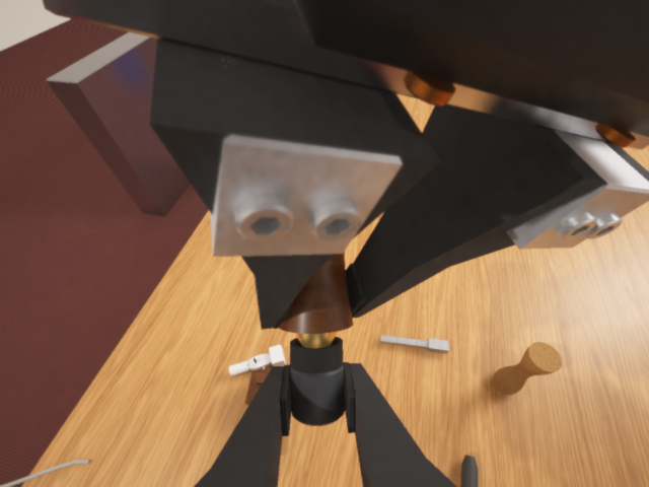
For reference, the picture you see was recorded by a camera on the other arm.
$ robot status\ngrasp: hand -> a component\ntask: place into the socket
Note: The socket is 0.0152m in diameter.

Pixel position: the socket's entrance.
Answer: (316, 341)

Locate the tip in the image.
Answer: (316, 343)

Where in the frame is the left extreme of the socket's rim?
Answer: (294, 342)

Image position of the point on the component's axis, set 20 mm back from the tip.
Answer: (314, 282)

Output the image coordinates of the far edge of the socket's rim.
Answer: (316, 335)

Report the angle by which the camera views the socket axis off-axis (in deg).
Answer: 75°

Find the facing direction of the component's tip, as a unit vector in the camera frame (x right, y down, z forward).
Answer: [0.03, 1.00, -0.04]

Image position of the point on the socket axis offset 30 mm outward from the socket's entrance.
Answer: (314, 253)

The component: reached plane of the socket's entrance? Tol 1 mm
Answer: yes

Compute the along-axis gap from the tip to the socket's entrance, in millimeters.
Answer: 0.1 mm

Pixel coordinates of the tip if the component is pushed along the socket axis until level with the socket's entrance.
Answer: (316, 344)

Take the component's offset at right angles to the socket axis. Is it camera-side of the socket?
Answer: Yes.

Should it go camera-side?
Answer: No.

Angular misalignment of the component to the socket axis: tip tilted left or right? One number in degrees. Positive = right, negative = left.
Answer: 0
